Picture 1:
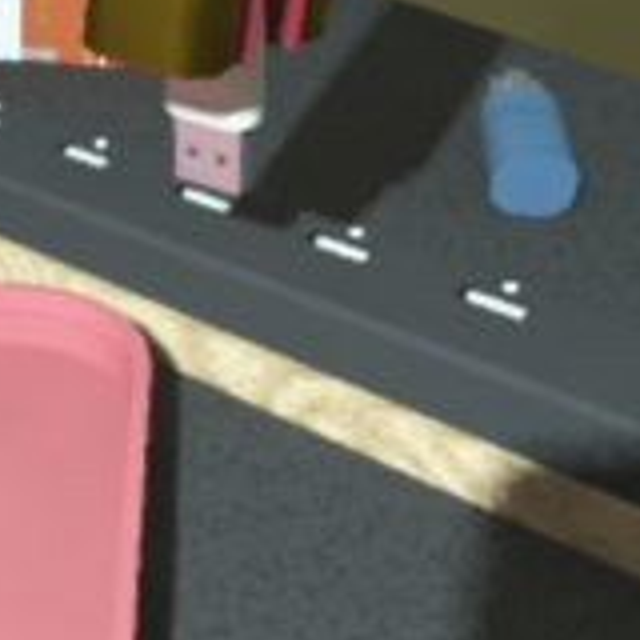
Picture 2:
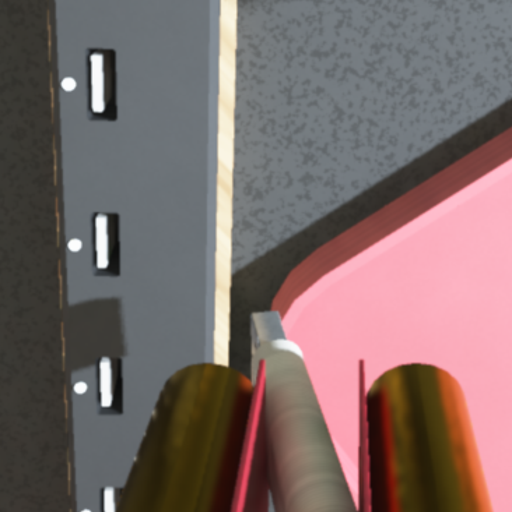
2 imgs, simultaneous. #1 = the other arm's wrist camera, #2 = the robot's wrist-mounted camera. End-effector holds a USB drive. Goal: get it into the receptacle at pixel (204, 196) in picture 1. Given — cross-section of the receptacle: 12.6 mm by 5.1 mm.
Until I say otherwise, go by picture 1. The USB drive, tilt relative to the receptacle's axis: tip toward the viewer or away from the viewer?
away
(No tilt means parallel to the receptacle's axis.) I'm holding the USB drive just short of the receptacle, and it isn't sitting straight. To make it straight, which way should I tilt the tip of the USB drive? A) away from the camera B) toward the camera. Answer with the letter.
B
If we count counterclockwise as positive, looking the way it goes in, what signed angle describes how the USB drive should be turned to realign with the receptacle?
-4°
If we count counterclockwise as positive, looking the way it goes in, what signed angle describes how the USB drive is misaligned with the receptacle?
4°
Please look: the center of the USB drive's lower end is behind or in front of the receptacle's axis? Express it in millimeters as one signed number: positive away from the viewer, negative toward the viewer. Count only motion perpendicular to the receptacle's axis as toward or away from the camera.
-35
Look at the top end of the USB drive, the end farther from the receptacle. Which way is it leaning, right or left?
Left
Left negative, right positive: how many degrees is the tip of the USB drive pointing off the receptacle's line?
4°
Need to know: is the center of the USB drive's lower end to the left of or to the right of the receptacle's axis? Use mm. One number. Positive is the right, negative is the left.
2
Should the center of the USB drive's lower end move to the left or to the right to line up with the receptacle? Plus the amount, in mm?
left, 2 mm
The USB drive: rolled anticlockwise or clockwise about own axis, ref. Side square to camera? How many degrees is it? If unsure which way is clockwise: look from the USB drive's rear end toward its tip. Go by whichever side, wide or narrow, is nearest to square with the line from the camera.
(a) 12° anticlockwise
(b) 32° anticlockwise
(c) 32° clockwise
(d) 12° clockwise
c
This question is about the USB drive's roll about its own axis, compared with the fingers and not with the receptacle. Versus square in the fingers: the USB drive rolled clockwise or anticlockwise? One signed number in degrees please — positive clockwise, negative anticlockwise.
0
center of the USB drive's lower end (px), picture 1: (214, 180)
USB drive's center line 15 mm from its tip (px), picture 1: (214, 96)
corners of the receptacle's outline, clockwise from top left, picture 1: (169, 190), (185, 181), (239, 201), (224, 210)
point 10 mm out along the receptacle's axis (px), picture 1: (207, 147)
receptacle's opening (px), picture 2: (109, 386)
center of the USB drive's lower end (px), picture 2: (265, 343)
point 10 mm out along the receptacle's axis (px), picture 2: (100, 418)
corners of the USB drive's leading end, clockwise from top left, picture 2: (250, 312), (278, 309), (279, 373), (252, 377)
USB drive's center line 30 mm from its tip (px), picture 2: (298, 461)
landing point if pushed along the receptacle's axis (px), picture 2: (262, 287)
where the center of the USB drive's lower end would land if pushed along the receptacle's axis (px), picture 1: (206, 291)
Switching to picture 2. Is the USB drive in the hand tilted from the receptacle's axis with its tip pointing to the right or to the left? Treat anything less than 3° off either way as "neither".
left
